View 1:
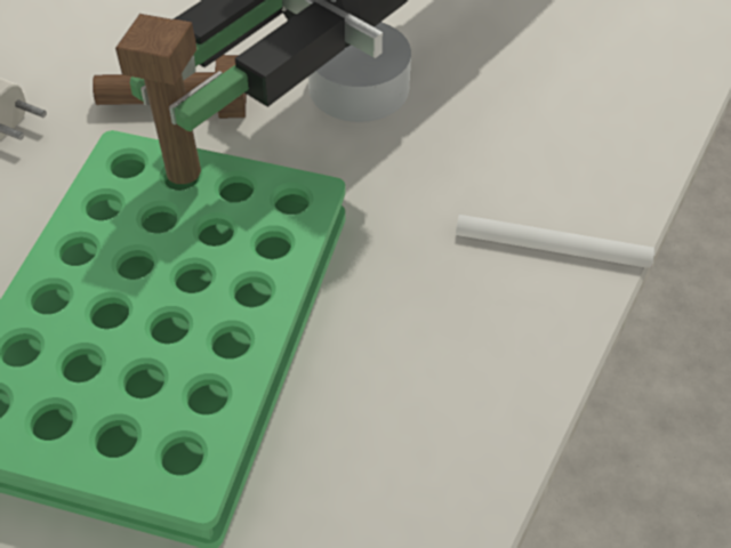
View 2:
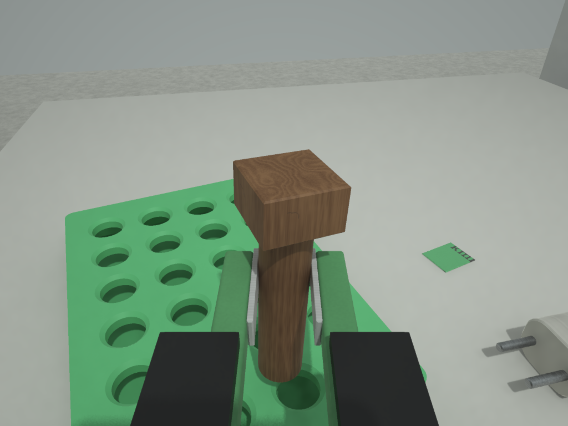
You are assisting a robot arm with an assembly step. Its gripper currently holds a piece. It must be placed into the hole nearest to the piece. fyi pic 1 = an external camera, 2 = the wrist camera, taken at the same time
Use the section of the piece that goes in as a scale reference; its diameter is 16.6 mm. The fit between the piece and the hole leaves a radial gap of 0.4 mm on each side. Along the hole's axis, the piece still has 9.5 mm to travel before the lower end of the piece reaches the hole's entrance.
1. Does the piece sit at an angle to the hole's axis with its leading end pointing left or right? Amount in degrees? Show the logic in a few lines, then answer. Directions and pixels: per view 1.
Leading end at (183, 171)
50 mm back along its center line: (166, 91)
If it were straight, that would be at (169, 93)
The difference has a component of 2.6 px left
At about 2.28 px/mm, that's 2.6 / 2.28 = 1.1 mm
Its rear end leans asin(1.1 / 50) = 1° that way, so its leading end points right
Answer: right, 1°
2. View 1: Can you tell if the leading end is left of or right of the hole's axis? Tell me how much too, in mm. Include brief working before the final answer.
Leading end at (183, 171), hole at (181, 174)
Gap along the axis ≈ 9.5 mm
Pushed straight in, it lands at (186, 185)
Its miss has a component of 3.3 px right
Scale that way ≈ 2.06 px/mm
Offset = 3.3 / 2.06 = 1.6 mm
Answer: right, 1.6 mm
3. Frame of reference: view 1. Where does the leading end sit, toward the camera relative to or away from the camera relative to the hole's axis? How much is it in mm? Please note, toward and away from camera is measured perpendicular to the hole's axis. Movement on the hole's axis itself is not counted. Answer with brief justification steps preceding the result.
View 1: leading end at (183, 171), hole at (181, 174)
View 2: leading end at (279, 363), hole at (298, 385)
Let g be the gap along the axis, d the offset away from view 1's camera, and s the offset to the right in view 1
s ≈ 1.6 mm
In view 1 it looks 1.2 mm out along the axis: 0.7 g + 0.72 d = 1.2
In view 2 it looks 7.6 mm out along the axis: 0.56 g - 0.45 d - 0.7 s = 7.6
Solving: g = 9.5 mm, d = -7.6 mm
Answer: toward, 7.6 mm
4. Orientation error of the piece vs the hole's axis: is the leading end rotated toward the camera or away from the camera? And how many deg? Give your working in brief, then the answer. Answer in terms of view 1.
If it were straight, the piece would be seen about 44° from end-on
It's seen about 46° from end-on
Its rear end leans 46 - 44 = 2° away from the camera, so its leading end points toward the camera
Answer: toward, 2°
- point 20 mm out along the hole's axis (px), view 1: (175, 145)
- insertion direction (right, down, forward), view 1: [-0.01, 0.61, 0.79]
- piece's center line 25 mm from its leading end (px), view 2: (282, 317)
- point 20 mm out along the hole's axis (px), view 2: (299, 351)
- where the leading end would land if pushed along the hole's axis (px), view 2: (280, 378)
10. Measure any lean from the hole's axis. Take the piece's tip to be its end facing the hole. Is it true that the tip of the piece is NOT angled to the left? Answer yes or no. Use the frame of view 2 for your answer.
no
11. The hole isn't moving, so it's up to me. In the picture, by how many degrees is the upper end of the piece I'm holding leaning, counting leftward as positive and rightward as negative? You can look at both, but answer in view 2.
-2°
